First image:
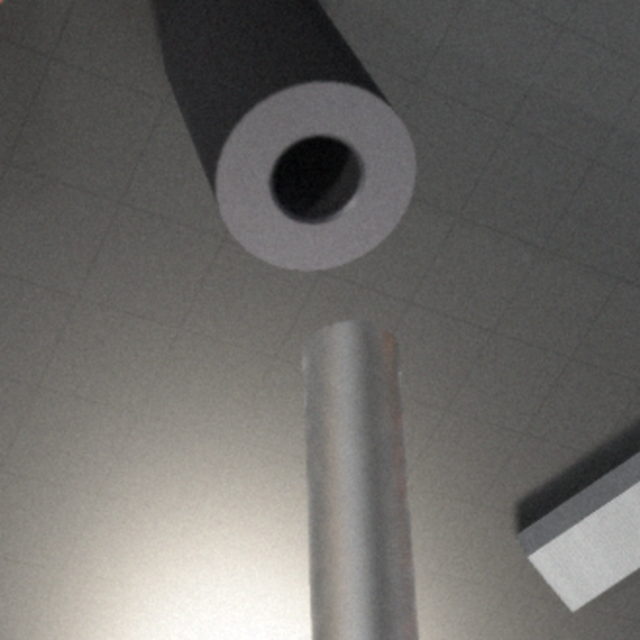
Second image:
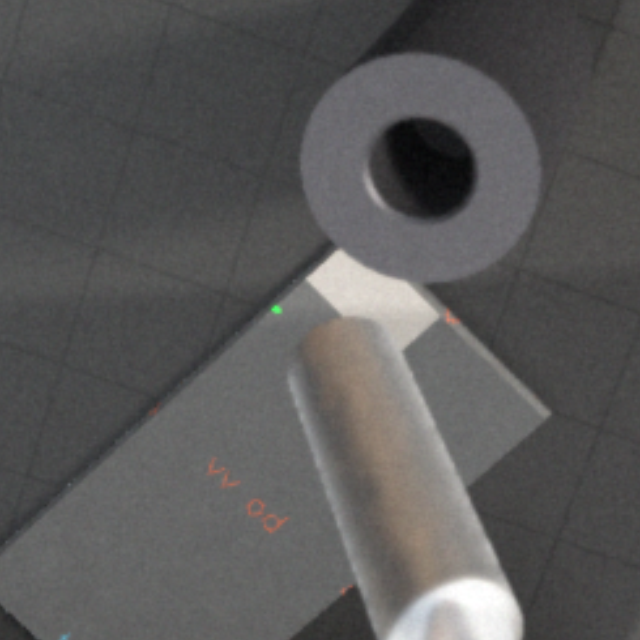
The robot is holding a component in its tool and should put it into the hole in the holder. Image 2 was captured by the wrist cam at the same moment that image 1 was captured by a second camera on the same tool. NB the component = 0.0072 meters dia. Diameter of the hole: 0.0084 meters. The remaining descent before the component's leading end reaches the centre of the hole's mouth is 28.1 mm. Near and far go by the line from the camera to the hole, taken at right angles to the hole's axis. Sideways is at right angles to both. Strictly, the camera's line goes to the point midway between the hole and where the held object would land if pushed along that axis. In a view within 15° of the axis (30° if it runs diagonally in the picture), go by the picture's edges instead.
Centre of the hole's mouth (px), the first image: (317, 179)
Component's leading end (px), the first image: (350, 342)
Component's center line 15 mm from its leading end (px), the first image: (359, 516)
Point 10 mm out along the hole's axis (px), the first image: (344, 228)
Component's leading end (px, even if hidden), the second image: (342, 360)
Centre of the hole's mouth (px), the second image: (420, 170)
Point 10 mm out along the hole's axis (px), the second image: (392, 211)
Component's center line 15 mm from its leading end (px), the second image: (393, 488)
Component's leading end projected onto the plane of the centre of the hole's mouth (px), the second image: (429, 217)
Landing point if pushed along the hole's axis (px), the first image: (275, 184)
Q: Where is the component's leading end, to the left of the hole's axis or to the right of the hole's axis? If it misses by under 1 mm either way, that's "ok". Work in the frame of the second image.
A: ok
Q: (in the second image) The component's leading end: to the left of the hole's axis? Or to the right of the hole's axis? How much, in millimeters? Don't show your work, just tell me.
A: Right, 0.5 mm
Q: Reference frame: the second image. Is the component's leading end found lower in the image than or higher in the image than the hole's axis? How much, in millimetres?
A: Lower, 4.0 mm
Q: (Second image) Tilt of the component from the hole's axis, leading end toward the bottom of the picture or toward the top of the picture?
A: Up
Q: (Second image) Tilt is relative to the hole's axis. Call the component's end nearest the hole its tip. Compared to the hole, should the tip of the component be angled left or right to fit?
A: Right.
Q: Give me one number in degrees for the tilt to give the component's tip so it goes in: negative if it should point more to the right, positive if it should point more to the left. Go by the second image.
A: -24.3°
